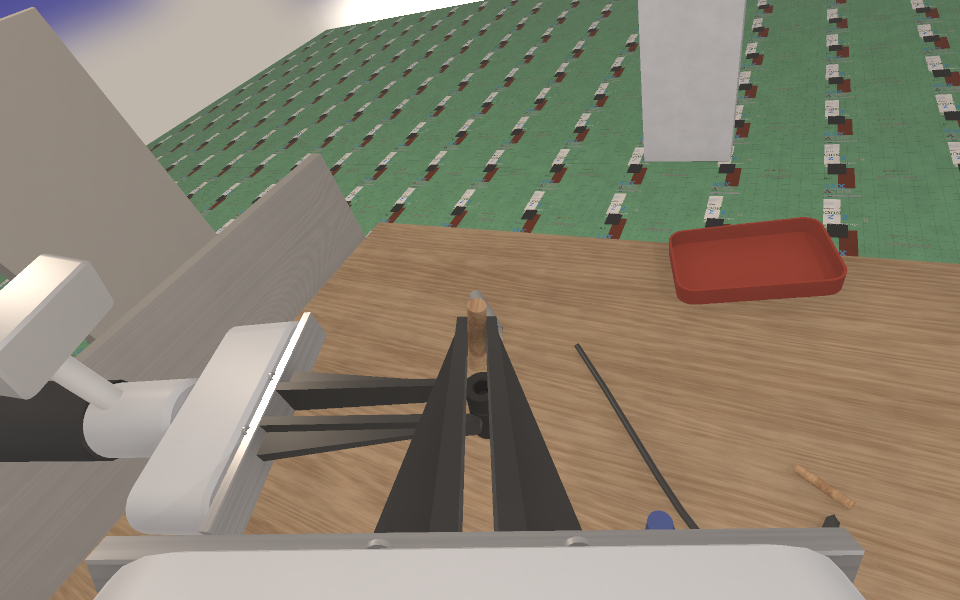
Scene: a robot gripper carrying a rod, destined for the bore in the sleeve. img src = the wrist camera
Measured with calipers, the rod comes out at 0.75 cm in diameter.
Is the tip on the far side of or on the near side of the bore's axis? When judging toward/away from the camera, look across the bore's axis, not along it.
Near side

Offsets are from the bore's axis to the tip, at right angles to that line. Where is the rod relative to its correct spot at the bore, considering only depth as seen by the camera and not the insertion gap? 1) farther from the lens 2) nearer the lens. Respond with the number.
2

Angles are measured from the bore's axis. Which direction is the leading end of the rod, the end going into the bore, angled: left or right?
left

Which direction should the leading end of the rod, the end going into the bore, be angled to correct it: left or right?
right

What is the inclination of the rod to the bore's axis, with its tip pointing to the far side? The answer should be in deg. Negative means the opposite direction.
2.5

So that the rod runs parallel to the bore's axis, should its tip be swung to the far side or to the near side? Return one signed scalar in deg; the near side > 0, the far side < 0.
2.5

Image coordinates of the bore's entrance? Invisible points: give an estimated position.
[481, 386]

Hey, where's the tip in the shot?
[477, 364]

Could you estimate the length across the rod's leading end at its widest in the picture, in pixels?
17 px

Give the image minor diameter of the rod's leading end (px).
14 px

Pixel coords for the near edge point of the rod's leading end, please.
[478, 371]

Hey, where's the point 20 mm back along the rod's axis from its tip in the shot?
[476, 336]

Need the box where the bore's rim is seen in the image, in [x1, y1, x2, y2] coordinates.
[473, 379, 490, 393]

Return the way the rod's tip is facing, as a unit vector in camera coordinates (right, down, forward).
[0.00, 0.68, 0.73]

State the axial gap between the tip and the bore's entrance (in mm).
21 mm

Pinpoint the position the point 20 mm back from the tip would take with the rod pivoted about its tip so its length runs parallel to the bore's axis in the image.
[471, 335]

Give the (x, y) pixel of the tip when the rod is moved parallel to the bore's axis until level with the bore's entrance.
[482, 390]

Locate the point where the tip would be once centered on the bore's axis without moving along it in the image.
[476, 360]
